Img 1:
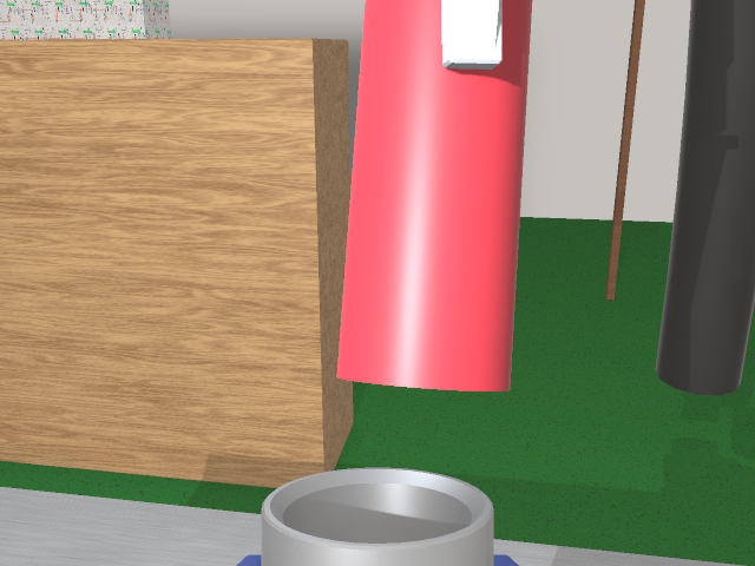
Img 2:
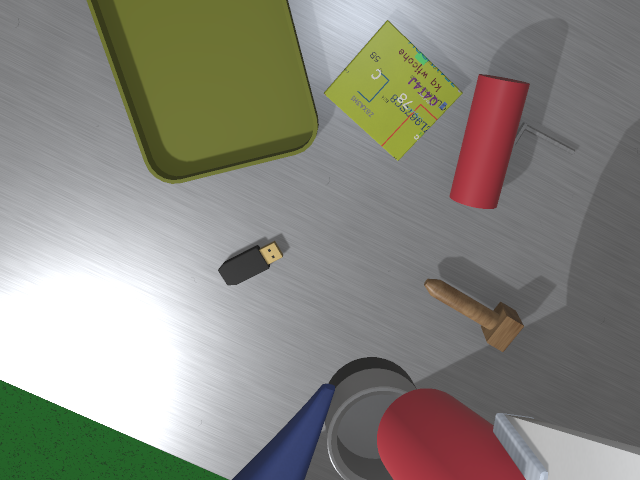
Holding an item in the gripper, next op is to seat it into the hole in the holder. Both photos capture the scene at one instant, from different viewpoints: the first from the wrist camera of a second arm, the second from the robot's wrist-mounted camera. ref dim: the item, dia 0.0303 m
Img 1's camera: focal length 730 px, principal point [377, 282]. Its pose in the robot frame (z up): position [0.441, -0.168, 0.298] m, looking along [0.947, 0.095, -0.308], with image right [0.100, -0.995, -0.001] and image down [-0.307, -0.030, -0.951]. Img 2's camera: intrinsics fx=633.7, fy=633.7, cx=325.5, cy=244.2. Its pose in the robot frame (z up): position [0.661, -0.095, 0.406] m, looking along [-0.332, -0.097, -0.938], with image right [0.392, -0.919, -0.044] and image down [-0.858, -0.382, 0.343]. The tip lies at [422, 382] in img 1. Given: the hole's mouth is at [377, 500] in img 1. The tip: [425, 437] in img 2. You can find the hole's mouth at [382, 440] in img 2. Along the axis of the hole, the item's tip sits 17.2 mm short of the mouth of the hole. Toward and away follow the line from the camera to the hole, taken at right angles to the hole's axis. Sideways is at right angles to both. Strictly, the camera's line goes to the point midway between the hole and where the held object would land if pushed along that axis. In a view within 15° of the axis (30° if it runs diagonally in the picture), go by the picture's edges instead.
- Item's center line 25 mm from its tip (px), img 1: [432, 242]
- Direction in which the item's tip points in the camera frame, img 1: [-0.07, 0.99, -0.07]
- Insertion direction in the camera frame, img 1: [0.00, 1.00, 0.04]
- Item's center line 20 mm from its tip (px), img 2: [446, 459]
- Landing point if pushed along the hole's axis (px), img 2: [415, 416]
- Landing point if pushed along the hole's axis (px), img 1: [422, 479]

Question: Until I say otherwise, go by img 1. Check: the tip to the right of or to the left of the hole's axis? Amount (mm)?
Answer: 7.6 mm right

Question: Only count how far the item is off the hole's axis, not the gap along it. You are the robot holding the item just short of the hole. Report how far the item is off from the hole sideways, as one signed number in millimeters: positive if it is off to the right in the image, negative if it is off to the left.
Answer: +7.6 mm

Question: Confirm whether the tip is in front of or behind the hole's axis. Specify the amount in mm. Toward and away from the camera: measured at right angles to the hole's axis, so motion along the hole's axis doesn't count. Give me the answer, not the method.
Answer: 11.2 mm behind

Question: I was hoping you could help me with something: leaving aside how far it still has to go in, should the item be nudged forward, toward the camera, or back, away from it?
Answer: forward

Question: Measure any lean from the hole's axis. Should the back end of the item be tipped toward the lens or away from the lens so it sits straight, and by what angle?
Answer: Toward the lens, 6.9°

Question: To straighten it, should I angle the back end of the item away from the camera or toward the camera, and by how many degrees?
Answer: Toward the camera, 6.9 degrees

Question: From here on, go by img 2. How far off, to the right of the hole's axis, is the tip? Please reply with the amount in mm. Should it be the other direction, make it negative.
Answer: 13.1
